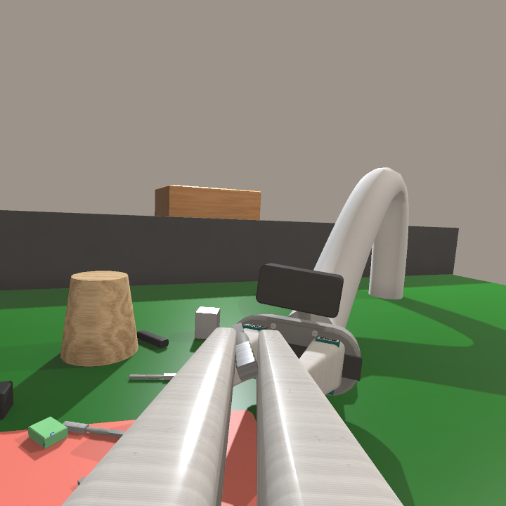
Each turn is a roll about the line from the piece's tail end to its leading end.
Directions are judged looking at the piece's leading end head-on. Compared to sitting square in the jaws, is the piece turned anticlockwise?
No
